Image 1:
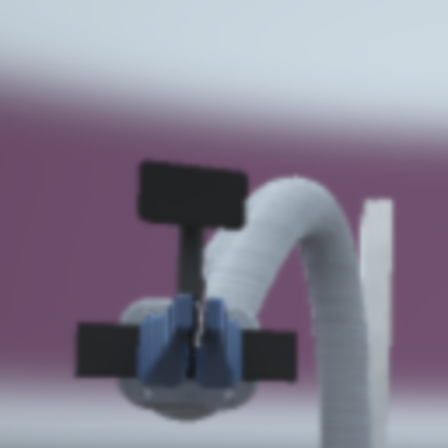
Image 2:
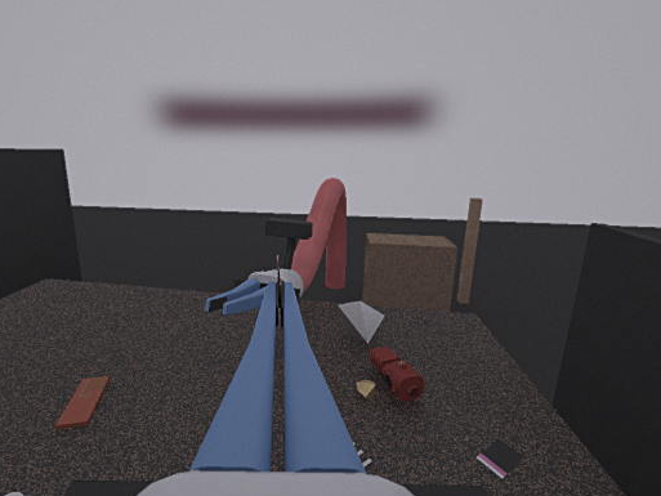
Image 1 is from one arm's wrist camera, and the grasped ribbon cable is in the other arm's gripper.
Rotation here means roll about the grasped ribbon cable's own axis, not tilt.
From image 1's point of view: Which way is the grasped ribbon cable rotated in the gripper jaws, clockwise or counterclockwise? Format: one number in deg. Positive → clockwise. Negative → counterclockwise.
7
